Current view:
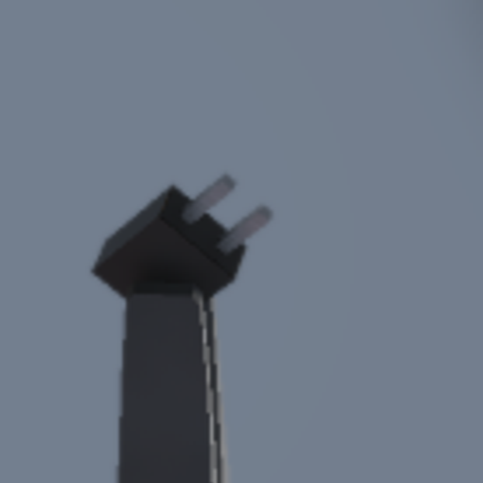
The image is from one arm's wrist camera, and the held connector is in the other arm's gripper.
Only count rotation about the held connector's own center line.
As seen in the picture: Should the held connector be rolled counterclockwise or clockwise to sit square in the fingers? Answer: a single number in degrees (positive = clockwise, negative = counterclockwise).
-13.0
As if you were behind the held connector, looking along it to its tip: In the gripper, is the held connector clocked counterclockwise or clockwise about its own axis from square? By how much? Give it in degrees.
13.0 deg counterclockwise
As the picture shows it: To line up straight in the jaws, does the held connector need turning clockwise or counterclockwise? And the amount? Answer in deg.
13.0 deg counterclockwise
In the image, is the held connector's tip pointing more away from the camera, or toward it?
Toward
